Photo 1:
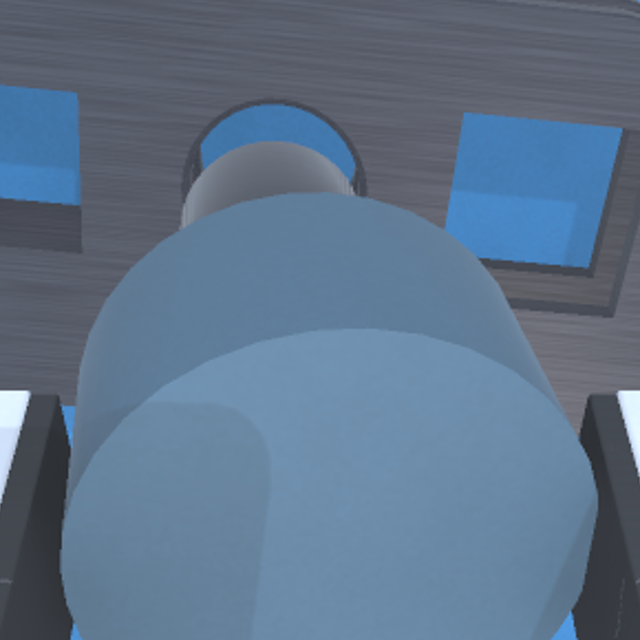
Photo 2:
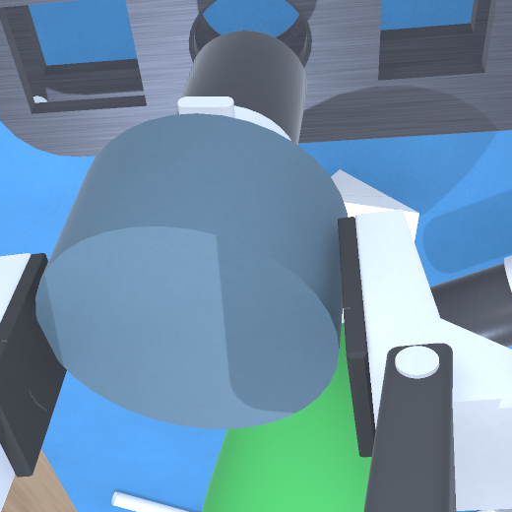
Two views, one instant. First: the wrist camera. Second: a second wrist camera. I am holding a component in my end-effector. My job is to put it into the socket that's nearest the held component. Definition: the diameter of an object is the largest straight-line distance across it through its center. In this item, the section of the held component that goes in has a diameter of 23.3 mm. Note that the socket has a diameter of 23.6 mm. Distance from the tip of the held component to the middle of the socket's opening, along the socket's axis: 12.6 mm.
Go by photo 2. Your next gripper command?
Swing the component's rear end 7 degrees right and 2 degrees away from the camera, pivoting on its tip. Then guide it straight in.
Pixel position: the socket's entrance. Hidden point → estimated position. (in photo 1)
(274, 195)
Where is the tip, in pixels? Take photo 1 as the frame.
(271, 227)
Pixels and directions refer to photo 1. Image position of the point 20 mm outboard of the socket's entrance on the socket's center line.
(268, 249)
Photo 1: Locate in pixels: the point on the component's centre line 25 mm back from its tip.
(288, 320)
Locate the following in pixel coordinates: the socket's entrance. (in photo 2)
(250, 45)
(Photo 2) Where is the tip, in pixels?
(248, 81)
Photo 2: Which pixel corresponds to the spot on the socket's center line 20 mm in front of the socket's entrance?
(248, 103)
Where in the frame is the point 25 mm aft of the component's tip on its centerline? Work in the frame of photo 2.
(229, 158)
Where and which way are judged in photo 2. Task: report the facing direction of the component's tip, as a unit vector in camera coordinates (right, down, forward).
[0.19, -0.72, 0.67]
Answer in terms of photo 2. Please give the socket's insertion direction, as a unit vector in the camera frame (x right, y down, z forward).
[0.06, -0.75, 0.66]
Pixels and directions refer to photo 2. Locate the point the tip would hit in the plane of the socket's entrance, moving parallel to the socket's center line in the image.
(249, 45)
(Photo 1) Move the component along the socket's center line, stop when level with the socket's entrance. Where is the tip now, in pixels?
(274, 195)
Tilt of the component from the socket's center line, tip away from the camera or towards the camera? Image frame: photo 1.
Towards
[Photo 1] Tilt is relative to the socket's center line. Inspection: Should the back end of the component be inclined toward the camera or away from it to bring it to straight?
The back end should be inclined 3° toward the camera.
